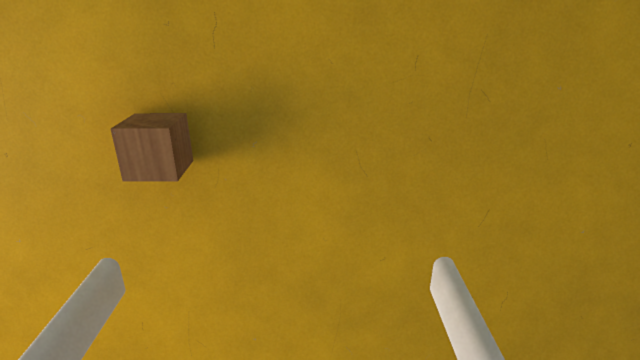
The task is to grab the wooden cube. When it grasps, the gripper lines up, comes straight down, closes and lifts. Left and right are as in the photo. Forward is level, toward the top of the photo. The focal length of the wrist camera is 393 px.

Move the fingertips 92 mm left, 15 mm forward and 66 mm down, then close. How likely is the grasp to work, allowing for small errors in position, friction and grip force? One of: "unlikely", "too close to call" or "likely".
unlikely
